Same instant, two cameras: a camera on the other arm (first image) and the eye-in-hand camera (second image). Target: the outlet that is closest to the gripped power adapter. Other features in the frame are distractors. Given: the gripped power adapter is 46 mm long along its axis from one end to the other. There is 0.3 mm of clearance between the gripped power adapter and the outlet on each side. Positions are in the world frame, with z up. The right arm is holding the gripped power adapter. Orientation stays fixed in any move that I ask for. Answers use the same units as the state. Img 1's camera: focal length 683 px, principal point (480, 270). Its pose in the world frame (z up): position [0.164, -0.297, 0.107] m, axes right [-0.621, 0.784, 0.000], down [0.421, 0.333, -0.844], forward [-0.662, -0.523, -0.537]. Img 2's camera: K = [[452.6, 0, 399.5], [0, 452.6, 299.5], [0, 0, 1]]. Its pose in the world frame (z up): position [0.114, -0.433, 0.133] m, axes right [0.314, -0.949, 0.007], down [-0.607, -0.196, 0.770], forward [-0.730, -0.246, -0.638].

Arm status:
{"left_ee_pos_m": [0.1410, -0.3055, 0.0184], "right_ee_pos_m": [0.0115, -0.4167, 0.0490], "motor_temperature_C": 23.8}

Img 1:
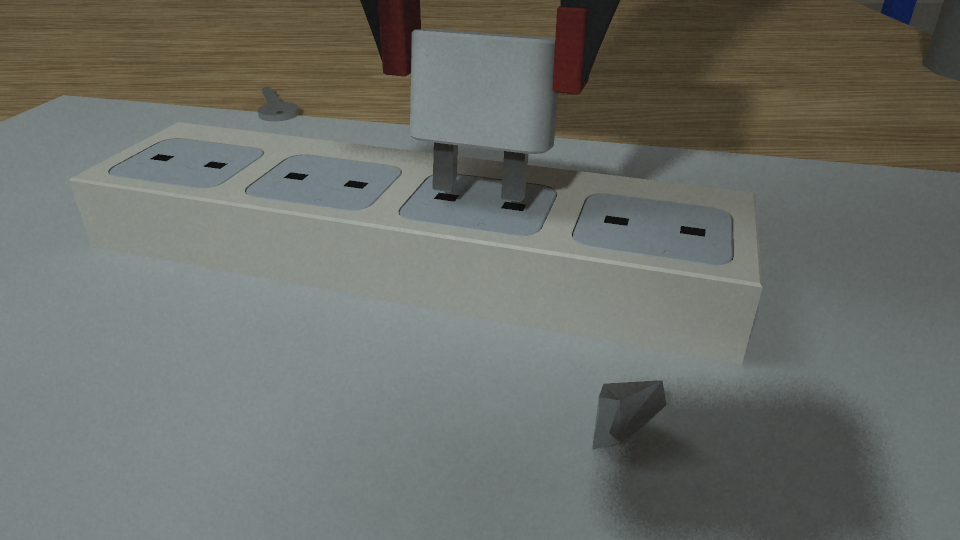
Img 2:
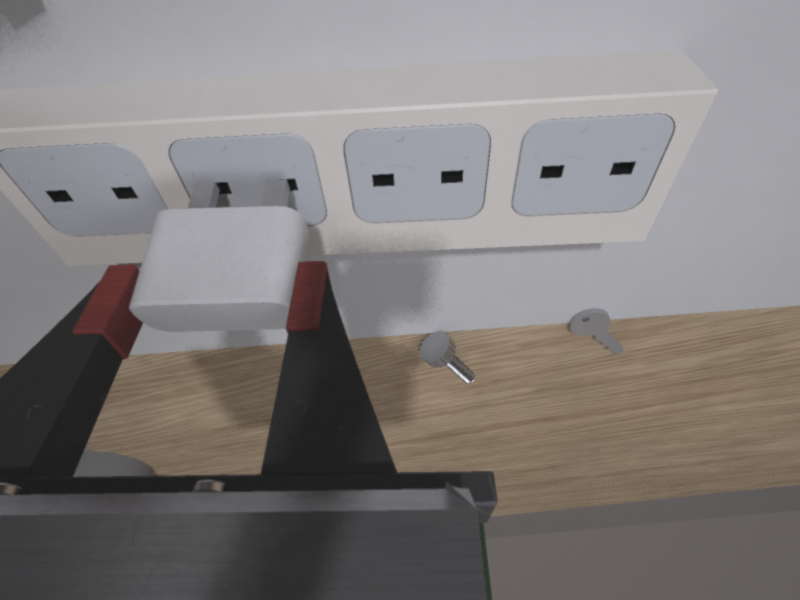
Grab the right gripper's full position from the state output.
[0.0115, -0.4167, 0.0490]
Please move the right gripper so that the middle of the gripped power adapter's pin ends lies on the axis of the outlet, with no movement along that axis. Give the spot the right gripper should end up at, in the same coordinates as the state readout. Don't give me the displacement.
[0.0076, -0.4191, 0.0490]
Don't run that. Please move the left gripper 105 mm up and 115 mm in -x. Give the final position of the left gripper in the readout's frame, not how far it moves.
[0.0260, -0.3055, 0.1234]
